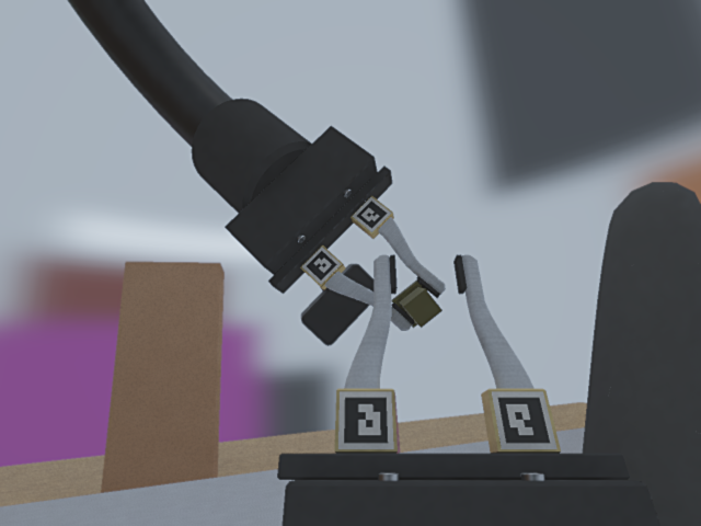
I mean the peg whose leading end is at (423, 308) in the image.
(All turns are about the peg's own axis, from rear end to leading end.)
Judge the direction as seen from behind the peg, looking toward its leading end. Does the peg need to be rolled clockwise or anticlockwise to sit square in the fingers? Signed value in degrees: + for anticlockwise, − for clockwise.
-7
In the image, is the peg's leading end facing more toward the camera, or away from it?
Toward
